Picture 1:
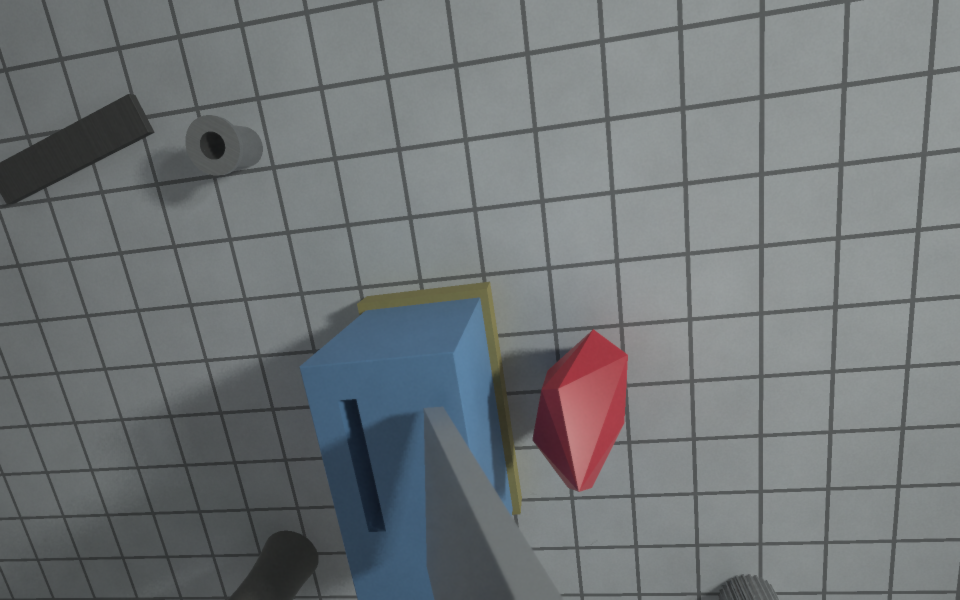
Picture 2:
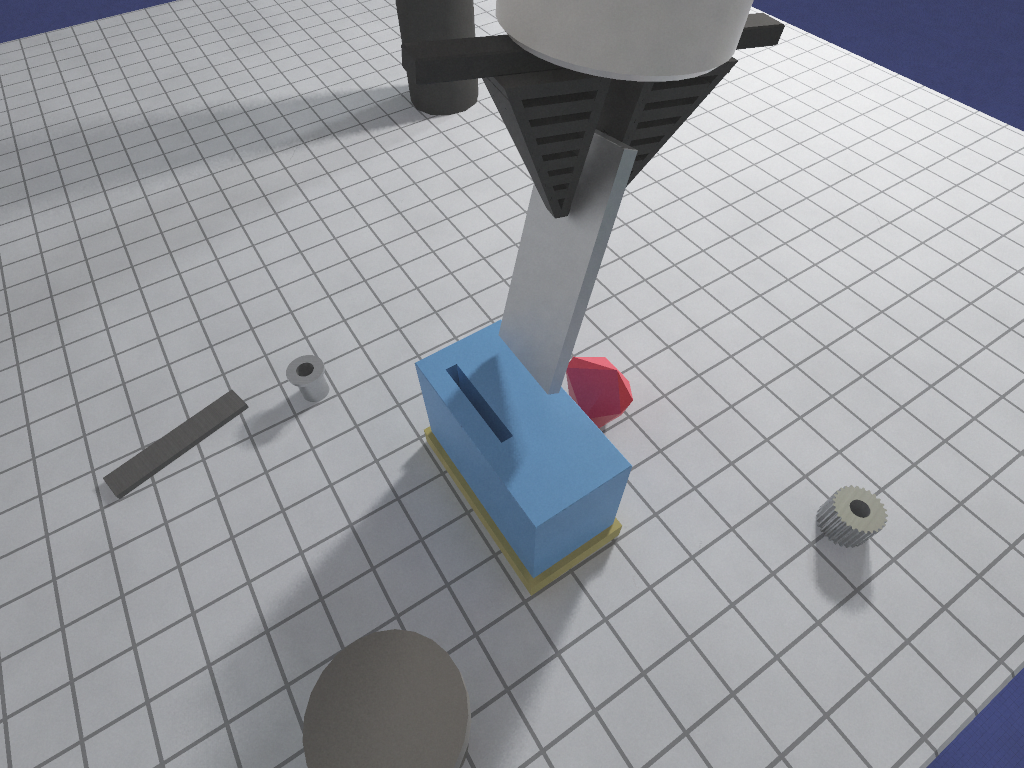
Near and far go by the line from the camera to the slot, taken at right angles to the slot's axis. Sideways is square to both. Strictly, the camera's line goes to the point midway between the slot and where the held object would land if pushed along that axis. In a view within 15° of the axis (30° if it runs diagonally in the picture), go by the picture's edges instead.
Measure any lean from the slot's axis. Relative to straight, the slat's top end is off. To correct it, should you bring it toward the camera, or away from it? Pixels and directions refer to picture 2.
toward
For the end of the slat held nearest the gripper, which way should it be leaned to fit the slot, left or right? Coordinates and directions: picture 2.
left
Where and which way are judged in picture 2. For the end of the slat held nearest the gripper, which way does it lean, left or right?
right
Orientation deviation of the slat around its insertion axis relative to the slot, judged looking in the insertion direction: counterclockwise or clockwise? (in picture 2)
clockwise
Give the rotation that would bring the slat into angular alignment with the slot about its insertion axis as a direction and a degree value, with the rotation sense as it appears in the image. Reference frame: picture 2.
anticlockwise 9 deg
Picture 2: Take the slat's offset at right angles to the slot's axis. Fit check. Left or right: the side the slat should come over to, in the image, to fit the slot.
Left
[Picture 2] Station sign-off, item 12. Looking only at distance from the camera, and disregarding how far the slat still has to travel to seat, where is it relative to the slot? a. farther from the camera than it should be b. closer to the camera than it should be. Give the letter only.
a
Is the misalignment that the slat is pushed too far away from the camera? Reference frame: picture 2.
Yes
